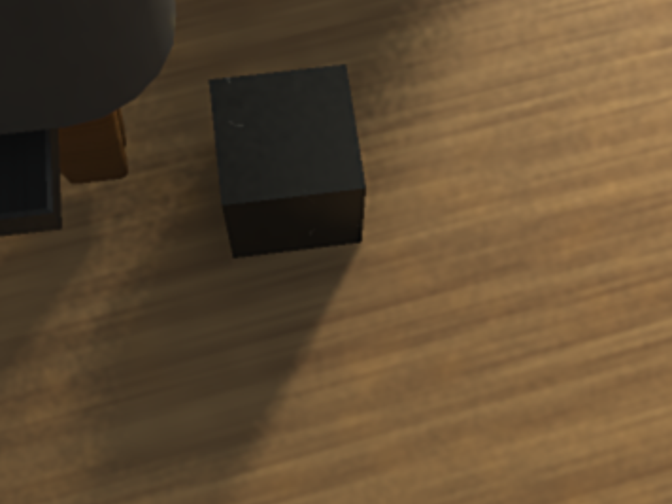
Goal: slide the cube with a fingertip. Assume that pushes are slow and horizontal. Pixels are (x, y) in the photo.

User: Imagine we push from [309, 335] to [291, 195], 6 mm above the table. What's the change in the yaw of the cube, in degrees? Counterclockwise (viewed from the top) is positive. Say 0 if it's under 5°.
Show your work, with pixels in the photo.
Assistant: In the photo, it goes mostly up.
The center of mass is at [287, 164]. Projected to the push's height, it's at [289, 179].
The push's line passes through the center of mass.
Pushing up, through the center of mass, slides it with almost no turn.
Answer: 0
